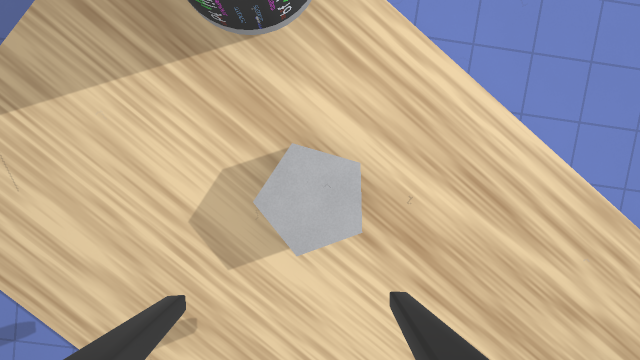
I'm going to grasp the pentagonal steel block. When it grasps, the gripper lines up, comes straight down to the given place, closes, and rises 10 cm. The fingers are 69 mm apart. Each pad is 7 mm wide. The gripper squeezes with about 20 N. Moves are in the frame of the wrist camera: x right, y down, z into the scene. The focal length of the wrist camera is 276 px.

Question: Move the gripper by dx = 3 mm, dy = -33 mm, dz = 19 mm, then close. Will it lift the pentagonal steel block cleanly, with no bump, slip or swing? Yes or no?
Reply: No
